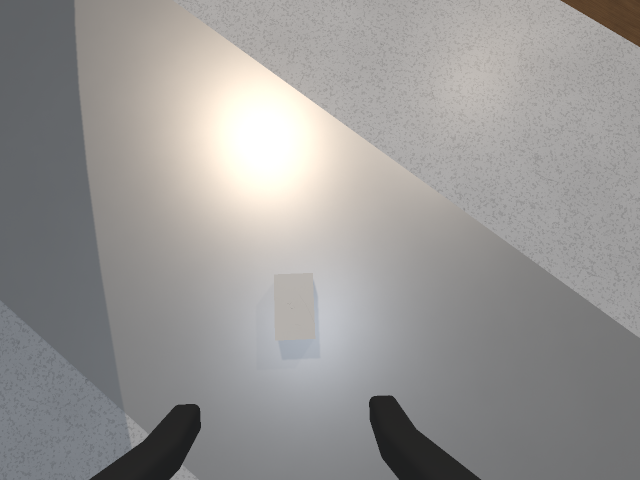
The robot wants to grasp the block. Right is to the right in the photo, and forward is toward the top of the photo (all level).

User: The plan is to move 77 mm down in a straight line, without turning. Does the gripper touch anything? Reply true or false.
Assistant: false
